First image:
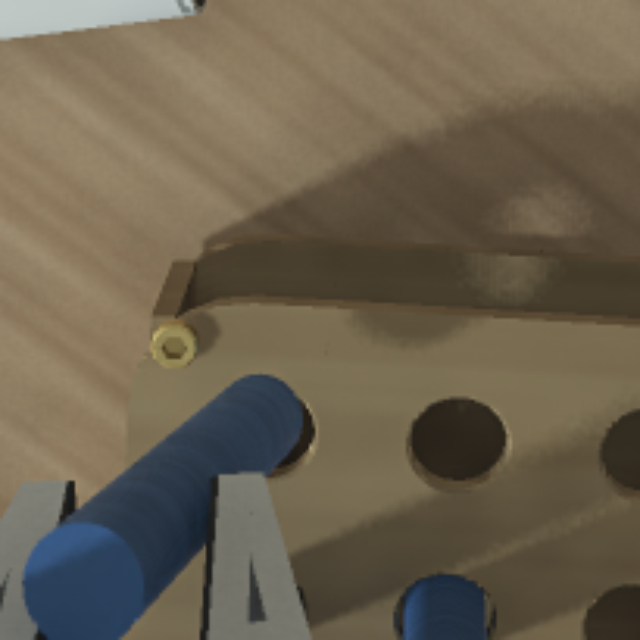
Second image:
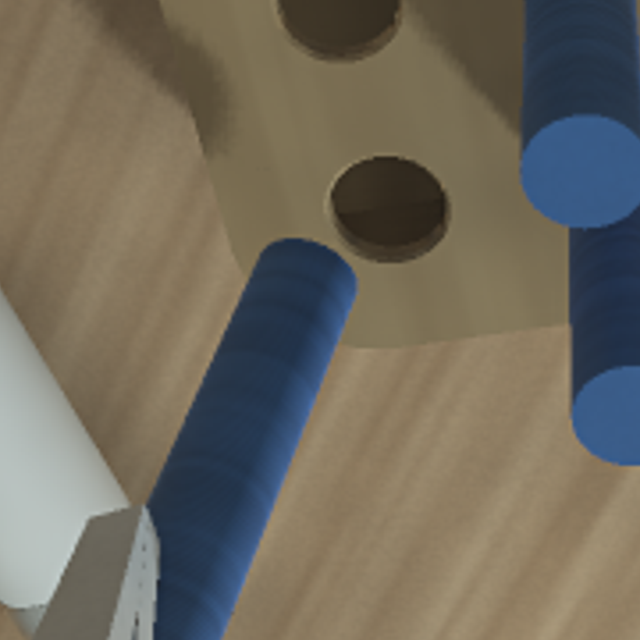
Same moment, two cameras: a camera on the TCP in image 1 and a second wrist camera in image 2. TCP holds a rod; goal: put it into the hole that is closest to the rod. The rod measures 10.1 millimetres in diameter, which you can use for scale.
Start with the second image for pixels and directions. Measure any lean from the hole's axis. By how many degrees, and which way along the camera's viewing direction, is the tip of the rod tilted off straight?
14° toward the camera
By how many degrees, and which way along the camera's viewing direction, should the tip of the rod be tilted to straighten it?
14° away from the camera
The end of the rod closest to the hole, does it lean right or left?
It leans right.
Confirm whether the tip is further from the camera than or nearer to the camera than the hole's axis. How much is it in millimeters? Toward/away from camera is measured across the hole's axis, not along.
3 mm further
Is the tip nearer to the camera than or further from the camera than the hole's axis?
Further
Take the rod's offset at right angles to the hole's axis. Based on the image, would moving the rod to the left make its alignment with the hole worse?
Yes
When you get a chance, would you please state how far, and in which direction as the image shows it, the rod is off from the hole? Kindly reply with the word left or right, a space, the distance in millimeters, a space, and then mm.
left 7 mm
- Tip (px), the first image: (259, 418)
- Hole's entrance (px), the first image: (265, 434)
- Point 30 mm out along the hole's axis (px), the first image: (236, 575)
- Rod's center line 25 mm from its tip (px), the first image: (197, 477)
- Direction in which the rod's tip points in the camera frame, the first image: [0.12, 0.07, 0.99]
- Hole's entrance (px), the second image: (387, 209)
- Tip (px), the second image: (307, 276)
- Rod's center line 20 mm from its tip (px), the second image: (238, 438)
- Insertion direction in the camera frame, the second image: [0.01, -0.41, 0.91]
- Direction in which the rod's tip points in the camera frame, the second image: [0.21, -0.57, 0.79]
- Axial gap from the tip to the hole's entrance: 10 mm
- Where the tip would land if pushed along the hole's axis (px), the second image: (318, 220)
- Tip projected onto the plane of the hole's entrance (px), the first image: (268, 379)
